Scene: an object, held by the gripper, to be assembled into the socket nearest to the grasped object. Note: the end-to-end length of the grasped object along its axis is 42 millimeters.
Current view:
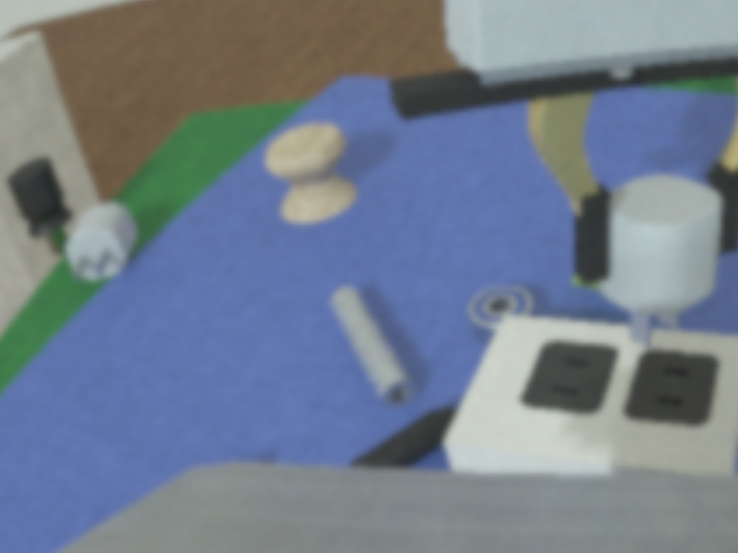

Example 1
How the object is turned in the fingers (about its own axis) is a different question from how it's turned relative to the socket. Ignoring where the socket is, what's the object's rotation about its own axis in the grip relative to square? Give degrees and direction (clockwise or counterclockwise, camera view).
23° counterclockwise
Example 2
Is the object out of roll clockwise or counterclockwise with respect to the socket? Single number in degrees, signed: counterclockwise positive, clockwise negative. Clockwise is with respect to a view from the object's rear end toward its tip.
-30
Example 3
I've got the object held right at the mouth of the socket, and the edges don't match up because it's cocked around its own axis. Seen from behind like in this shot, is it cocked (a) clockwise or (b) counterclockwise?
a
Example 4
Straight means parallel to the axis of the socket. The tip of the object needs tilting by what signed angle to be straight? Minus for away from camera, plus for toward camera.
-6°
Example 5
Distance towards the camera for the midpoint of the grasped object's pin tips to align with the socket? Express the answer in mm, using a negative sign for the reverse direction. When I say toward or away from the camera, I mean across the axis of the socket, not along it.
-2.8
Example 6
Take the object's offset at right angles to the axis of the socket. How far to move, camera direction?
2.8 mm away from the camera.
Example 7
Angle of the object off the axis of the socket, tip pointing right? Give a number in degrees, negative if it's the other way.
-4
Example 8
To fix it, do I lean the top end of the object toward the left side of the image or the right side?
Left side
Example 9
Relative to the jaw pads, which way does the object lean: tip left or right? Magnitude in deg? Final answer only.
0 degrees
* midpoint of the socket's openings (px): (673, 385)
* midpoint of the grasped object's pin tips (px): (655, 334)
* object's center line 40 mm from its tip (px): (661, 204)
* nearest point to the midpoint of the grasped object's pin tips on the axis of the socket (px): (671, 327)
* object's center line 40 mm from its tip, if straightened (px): (650, 212)
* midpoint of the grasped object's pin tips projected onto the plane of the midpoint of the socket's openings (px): (657, 392)
